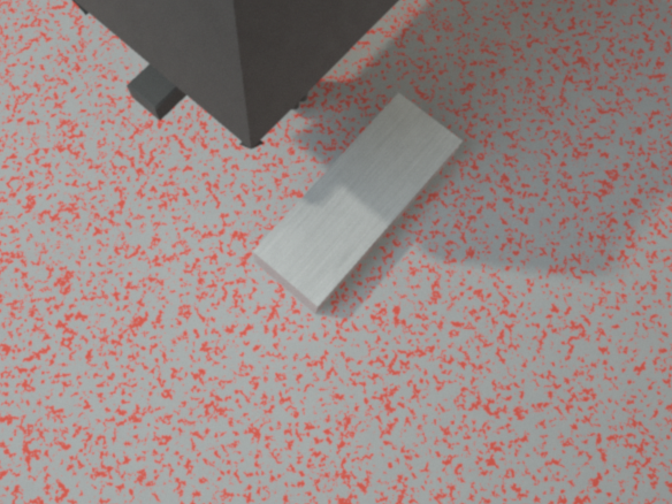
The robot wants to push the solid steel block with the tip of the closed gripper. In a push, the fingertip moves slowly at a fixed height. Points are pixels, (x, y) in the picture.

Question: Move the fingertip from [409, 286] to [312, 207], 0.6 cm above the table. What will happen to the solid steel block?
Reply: It slides, and turns clockwise by about 40° (seen from above).

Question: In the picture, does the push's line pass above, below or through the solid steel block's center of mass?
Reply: Below it

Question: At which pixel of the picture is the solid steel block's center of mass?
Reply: [357, 202]
